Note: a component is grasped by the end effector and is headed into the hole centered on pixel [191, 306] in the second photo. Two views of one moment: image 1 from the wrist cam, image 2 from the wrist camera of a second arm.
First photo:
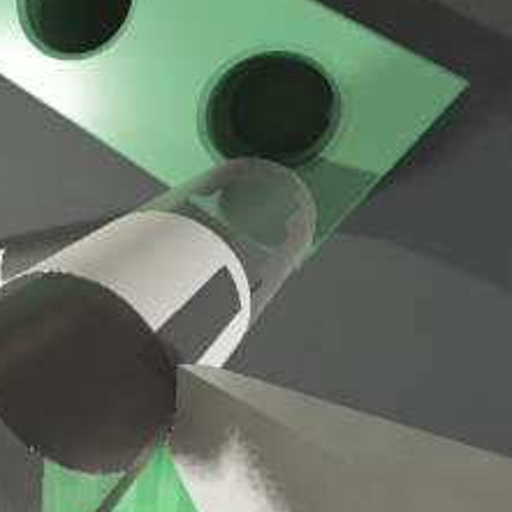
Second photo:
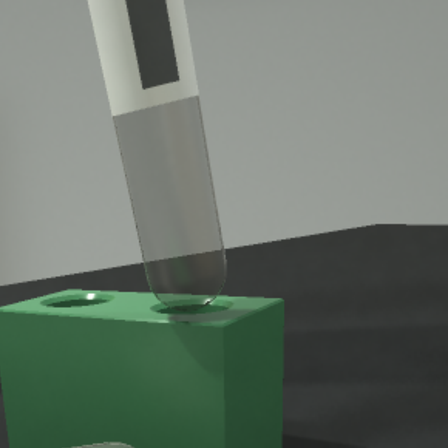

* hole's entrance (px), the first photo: (270, 113)
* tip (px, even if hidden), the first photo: (258, 206)
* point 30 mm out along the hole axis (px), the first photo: (262, 116)
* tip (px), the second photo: (193, 308)
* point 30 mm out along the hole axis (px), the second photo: (189, 228)
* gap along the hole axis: 3.2 mm
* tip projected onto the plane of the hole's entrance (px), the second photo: (193, 317)
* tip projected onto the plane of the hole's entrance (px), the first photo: (259, 205)

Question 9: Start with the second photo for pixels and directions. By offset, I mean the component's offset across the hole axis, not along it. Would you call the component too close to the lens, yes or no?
Yes

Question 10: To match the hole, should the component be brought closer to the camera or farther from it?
Farther

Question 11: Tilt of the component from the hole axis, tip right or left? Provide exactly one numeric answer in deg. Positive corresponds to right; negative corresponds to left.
9

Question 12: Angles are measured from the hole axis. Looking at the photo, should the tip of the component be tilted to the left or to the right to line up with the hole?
To the left.

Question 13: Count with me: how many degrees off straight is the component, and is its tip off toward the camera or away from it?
5 degrees, away from the camera.
